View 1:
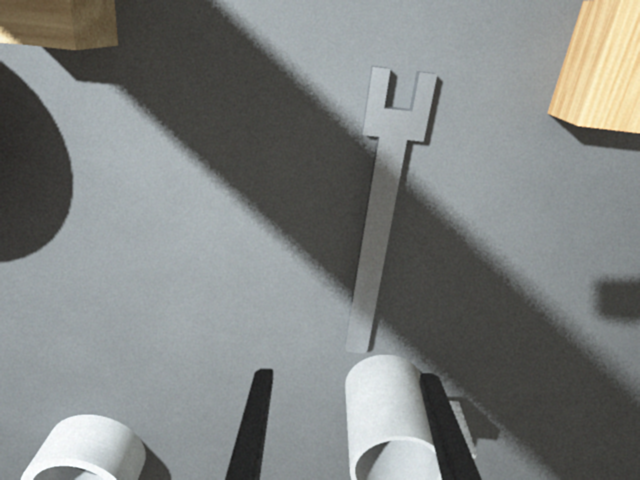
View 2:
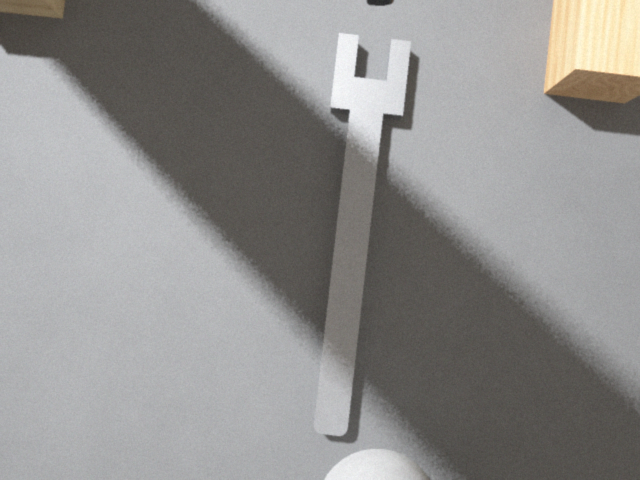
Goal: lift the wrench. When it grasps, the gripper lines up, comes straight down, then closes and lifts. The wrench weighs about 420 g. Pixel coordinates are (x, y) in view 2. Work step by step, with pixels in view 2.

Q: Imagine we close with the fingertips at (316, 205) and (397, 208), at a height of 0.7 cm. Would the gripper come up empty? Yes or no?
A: Way in: clear.
The fingers overlap it by 0.4 cm from their tips.
Width at the pads: 1.8 cm
Once gripped, the pads press on it about 5° from head-on.
Weight: about 420 g
Center of mass: (354, 215), 0.5 cm horizontally from the middle of where it's gripped
The pads can hold that.
Answer: No
